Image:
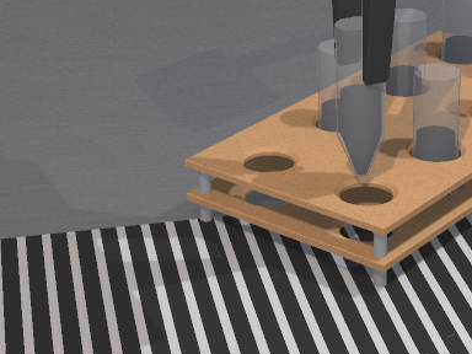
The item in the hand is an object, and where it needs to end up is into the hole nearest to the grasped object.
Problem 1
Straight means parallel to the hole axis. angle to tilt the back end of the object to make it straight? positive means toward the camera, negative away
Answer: +2°

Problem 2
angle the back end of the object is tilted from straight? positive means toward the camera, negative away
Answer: -2°

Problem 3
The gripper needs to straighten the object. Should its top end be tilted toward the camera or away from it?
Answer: toward

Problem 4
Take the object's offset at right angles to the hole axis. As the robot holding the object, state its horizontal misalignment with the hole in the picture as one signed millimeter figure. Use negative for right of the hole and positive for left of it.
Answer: +1.8 mm

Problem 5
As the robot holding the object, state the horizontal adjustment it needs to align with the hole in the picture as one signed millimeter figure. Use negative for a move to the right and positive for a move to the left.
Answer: -1.8 mm

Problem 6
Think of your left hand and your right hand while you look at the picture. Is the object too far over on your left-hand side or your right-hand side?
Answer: It's too far over on the left-hand side.

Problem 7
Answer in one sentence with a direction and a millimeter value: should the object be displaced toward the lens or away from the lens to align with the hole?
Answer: It should be displaced 6.5 mm toward the lens.

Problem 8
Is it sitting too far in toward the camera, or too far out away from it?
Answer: Too far out away from it
